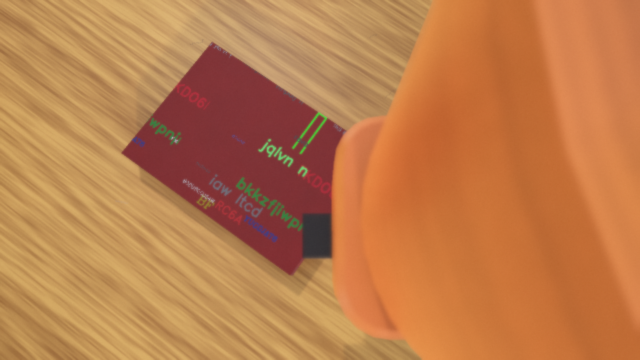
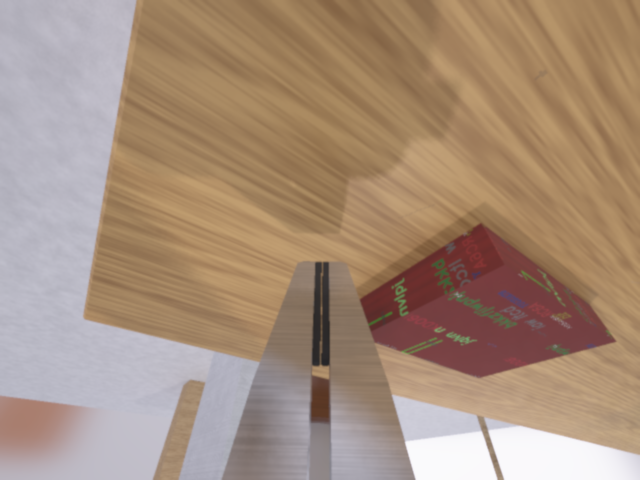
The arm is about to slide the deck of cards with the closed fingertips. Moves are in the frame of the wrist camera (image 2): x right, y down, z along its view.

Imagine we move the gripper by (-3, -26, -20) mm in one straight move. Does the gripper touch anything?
No

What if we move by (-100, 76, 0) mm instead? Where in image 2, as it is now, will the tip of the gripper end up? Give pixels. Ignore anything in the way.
(54, 469)

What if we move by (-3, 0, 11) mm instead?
(315, 262)
